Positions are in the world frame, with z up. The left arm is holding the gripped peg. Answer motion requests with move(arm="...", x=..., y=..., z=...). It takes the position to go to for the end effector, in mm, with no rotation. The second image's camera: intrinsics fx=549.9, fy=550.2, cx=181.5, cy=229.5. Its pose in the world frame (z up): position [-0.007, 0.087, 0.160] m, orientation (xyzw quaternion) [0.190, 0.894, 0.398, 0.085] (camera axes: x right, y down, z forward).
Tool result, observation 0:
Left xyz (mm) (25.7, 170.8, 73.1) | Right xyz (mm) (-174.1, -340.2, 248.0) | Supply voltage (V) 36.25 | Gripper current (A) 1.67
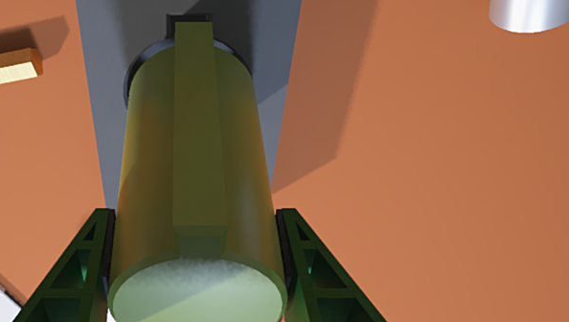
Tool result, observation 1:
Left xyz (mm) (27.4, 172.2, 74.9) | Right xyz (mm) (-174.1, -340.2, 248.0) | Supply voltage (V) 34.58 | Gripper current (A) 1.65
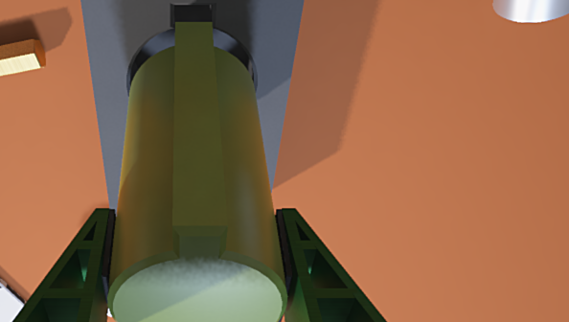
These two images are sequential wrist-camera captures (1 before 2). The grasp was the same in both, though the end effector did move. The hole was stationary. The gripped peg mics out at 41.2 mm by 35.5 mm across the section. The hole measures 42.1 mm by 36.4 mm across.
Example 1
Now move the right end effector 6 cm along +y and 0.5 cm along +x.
move(arm="right", x=-169.1, y=-280.2, z=248.0)

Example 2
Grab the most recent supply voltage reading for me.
34.58 V

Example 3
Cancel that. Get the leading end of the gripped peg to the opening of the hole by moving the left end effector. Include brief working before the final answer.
Now at (27.4, 172.2, 74.9)
Move by (0.1, 0.3, -7.0)
x: 27.4 + 0.1 = 27.5
y: 172.2 + 0.3 = 172.5
z: 74.9 - 7.0 = 67.9
Answer: move(arm="left", x=27.5, y=172.5, z=67.9)
